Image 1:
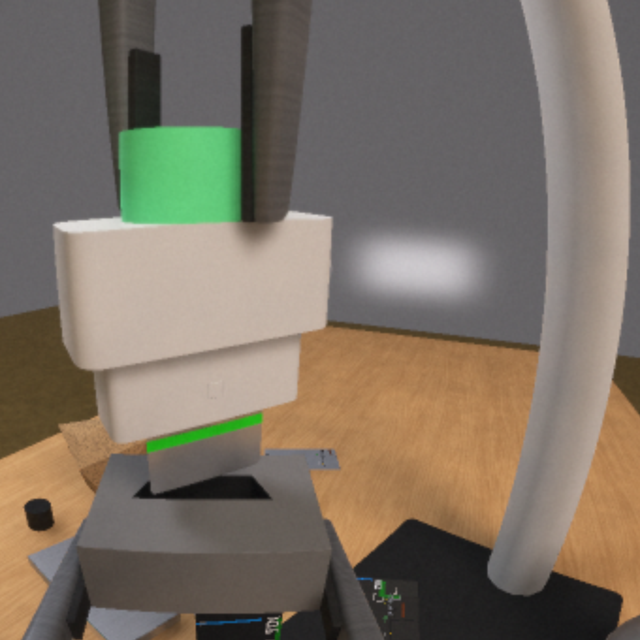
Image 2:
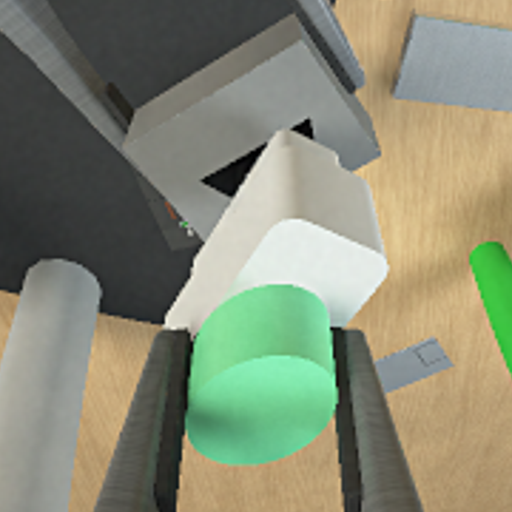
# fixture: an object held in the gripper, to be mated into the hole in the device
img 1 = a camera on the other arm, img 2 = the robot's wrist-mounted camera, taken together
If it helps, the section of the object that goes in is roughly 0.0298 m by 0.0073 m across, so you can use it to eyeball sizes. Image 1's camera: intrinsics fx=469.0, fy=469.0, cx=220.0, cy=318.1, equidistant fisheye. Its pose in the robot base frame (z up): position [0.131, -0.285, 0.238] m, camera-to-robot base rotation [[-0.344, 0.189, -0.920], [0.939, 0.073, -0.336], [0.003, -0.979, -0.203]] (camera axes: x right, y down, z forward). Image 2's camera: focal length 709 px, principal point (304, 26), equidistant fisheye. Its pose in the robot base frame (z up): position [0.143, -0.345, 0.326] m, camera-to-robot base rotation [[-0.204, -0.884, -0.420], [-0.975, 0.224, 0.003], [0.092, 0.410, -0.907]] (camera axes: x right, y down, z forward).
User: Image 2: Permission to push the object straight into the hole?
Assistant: Not yet. Twist the object 27 degrees clockwise, as seen from its rear end. Then push it straight in.
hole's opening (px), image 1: (202, 487)
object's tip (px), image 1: (201, 471)
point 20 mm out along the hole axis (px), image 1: (201, 420)
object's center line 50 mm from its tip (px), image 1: (198, 275)
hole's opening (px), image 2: (264, 164)
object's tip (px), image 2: (263, 173)
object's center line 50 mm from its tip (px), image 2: (260, 301)
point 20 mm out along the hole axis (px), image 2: (265, 207)
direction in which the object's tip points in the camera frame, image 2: [-0.04, -0.33, 0.94]
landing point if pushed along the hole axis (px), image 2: (263, 162)
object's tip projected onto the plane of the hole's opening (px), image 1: (202, 488)
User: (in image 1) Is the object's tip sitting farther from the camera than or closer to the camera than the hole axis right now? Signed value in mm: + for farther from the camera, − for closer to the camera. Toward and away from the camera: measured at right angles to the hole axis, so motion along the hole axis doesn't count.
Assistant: -0.8
